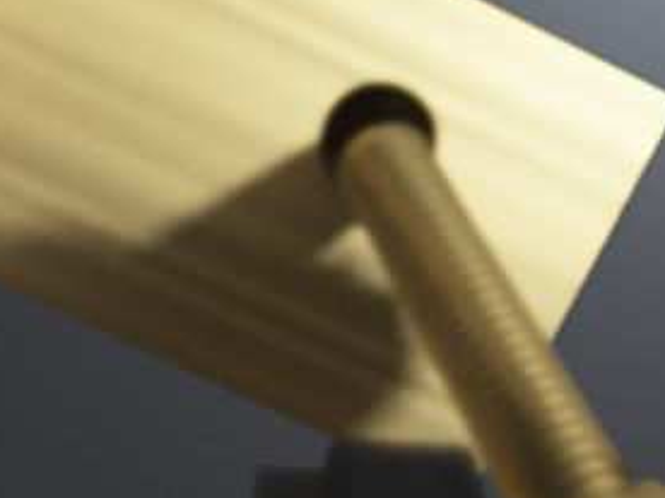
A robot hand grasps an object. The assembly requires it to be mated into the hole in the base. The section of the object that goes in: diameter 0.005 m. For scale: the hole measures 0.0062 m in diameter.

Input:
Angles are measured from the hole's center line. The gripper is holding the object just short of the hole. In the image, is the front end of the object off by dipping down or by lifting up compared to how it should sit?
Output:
up
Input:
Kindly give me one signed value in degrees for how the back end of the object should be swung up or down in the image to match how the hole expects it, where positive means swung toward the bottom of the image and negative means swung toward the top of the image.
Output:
-17°
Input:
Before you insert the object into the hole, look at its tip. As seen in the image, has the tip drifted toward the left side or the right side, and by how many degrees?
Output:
The left side, 3 degrees
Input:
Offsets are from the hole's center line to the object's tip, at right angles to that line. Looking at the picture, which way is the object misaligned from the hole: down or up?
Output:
Down
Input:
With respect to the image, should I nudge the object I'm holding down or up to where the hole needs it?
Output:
up
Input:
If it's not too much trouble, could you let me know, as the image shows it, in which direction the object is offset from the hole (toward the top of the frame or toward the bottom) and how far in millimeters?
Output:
Toward the bottom of the frame, 1.1 mm
